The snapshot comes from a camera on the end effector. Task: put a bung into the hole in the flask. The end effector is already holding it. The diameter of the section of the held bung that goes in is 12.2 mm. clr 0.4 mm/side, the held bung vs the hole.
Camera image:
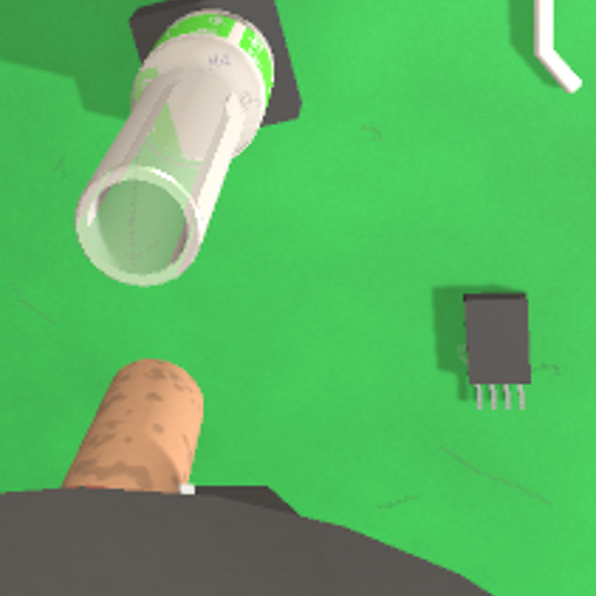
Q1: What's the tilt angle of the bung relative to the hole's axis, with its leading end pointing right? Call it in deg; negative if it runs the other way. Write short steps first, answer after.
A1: Leading end at (155, 402)
10 mm back along its center line: (139, 449)
If it were straight, that would be at (139, 449)
The difference has a component of 0.3 px left
At about 9.55 px/mm, that's 0.3 / 9.55 = 0.0 mm
Its back end leans asin(0.0 / 10) = 0° that way
Final answer: 0

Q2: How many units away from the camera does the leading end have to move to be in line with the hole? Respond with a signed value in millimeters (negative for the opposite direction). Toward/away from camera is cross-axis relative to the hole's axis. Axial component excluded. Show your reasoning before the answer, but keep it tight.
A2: Leading end at (155, 402), hole at (137, 227)
Gap along the axis ≈ 24.8 mm
Pushed straight in, it lands at (187, 307)
Its miss has a component of 54.7 px away from the camera
Scale that way ≈ 7.06 px/mm
Offset = 54.7 / 7.06 = 7.7 mm
Final answer: -7.7
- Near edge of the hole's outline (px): (154, 183)
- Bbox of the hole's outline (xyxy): [87, 180, 187, 274]
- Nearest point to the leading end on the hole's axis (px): (96, 312)
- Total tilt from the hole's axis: 0°
